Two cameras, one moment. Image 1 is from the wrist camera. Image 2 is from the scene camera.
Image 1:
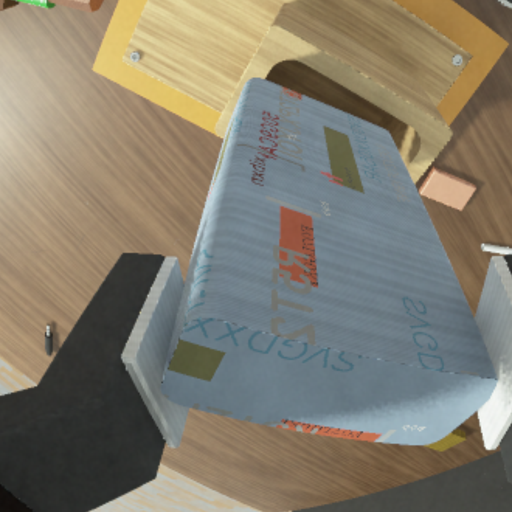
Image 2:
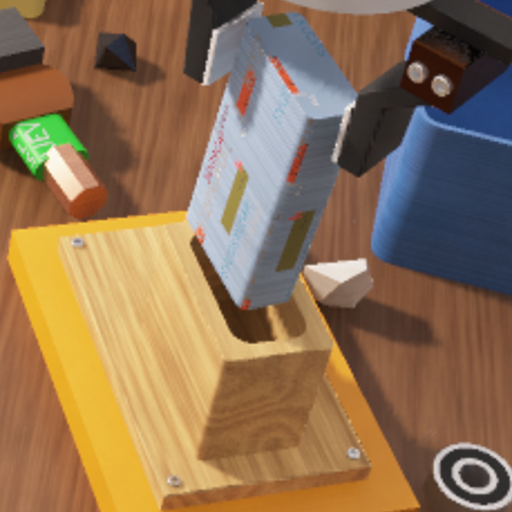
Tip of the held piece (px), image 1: (310, 133)
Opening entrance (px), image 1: (335, 131)
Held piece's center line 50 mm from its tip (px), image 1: (322, 237)
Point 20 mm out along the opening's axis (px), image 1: (338, 161)
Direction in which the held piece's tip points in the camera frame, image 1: [-0.05, -0.48, 0.87]
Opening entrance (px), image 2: (247, 283)
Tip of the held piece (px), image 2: (237, 256)
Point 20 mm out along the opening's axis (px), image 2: (259, 242)
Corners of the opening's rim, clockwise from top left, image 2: (184, 233), (257, 225), (312, 335), (236, 345)
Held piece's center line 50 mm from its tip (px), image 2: (274, 151)
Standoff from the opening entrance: 6 mm
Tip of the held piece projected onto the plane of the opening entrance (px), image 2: (234, 268)
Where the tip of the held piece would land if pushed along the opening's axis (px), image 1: (310, 125)
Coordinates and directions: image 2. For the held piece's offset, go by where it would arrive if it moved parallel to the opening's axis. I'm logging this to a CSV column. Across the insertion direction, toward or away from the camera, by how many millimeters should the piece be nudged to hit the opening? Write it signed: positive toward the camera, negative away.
5
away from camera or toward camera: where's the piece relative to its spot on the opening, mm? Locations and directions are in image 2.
away from camera, 5 mm
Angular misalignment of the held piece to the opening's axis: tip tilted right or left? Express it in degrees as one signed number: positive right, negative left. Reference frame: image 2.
-3
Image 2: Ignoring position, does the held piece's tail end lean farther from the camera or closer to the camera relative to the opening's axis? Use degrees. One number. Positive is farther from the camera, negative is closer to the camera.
-2
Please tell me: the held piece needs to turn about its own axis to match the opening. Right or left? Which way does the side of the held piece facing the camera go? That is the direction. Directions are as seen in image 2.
Left
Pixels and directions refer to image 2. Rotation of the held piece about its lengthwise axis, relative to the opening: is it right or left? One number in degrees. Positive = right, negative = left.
6
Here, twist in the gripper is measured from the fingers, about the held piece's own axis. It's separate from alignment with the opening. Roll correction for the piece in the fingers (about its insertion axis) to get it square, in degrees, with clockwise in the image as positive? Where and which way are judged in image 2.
-26°
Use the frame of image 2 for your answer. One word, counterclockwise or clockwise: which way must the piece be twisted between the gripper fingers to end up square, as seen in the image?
counterclockwise
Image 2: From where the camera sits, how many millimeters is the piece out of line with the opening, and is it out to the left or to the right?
6 mm, to the left
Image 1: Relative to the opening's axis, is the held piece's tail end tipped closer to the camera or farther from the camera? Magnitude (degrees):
Farther, 1 degree
